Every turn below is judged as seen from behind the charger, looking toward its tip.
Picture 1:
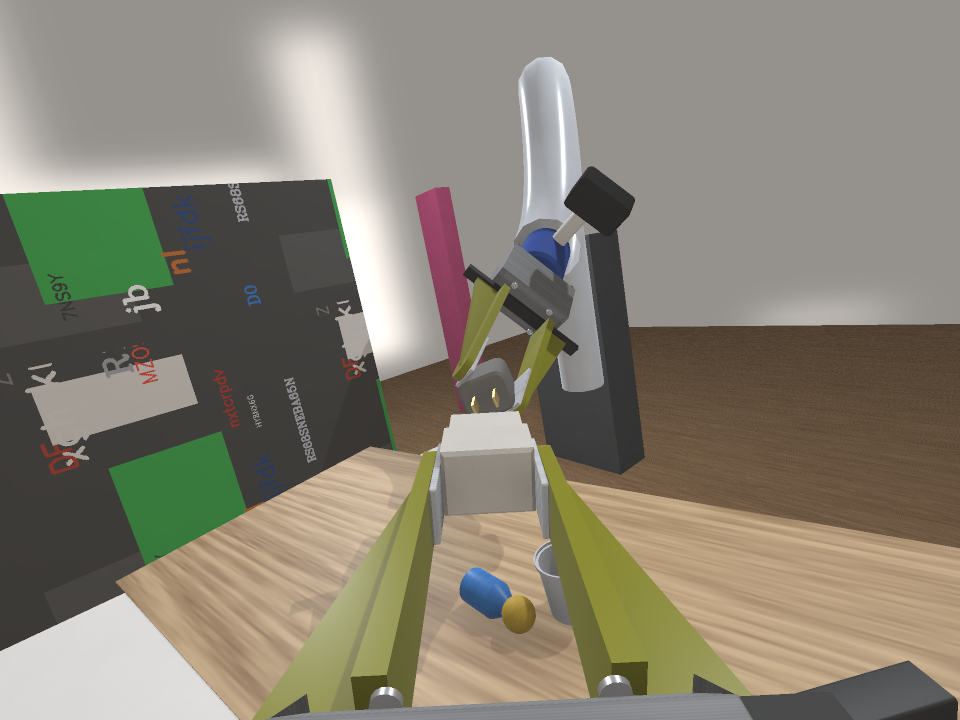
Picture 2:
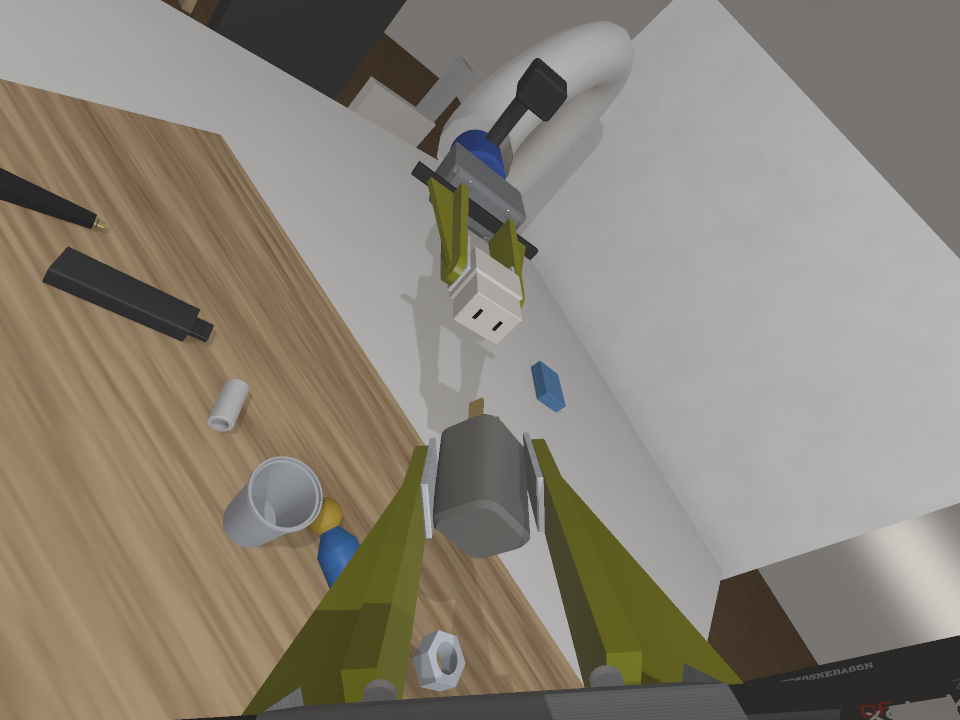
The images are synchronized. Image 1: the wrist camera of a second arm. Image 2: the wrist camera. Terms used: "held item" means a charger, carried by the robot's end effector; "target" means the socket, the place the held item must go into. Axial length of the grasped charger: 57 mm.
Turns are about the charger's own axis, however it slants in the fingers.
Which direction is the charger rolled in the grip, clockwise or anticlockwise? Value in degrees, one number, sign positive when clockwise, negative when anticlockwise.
-30

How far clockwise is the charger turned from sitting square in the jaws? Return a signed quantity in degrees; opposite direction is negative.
-30
